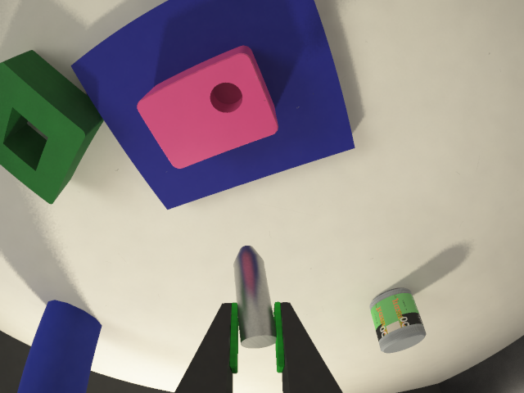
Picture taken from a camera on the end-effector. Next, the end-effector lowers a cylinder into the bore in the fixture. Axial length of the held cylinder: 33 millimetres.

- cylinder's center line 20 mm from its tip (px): (253,302)
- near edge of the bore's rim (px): (227,82)
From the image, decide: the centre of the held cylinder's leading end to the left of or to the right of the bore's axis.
right
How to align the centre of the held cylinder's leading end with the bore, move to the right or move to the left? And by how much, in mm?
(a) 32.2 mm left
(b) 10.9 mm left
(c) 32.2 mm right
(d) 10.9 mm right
b
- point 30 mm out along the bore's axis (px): (214,141)
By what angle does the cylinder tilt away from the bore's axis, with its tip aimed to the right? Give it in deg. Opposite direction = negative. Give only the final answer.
-6
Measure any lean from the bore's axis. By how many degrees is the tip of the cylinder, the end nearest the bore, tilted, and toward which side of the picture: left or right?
6° to the left
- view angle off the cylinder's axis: 50 deg
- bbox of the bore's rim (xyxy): [210, 82, 242, 112]
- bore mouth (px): (226,97)
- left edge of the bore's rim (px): (210,96)
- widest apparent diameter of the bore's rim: 32 px
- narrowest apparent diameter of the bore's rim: 30 px
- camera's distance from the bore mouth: 8.8 cm
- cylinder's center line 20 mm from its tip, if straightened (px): (246,302)
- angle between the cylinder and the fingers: 6 deg
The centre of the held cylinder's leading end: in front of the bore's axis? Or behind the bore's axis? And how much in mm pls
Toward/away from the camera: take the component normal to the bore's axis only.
behind, 42.8 mm
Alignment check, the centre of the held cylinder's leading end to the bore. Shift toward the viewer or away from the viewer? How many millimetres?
toward, 42.8 mm
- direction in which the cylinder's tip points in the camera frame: [-0.13, -0.63, 0.77]
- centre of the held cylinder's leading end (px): (246,250)
